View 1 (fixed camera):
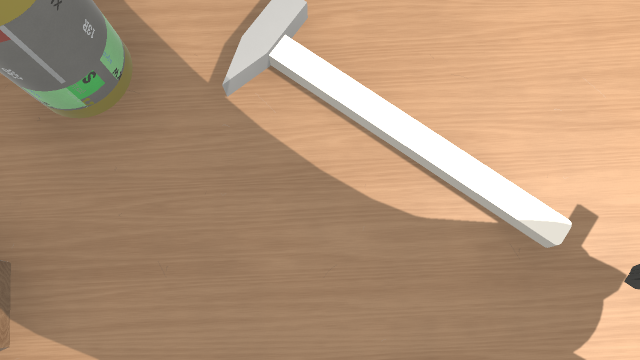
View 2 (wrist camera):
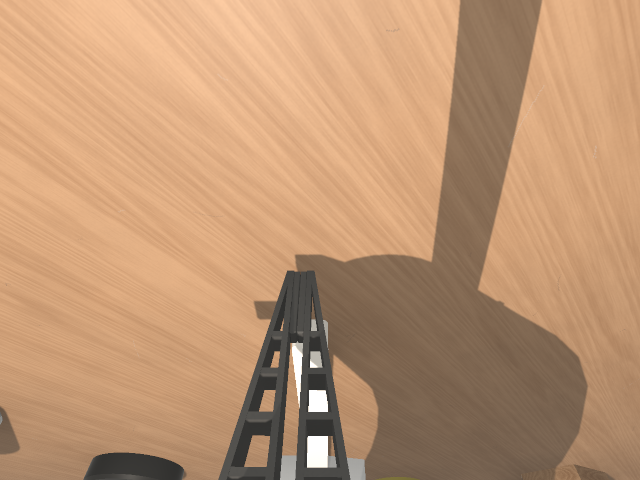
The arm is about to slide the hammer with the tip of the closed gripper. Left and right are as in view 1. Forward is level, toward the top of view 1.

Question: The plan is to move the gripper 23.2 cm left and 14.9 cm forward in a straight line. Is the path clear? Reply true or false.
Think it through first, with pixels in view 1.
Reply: Path of the gripper's tip: (633, 277) to (252, 49)
Height above the table: 1.2 cm to 1.2 cm
After 4.3 cm, a finger hits the hammer at (562, 240).
Answer: false
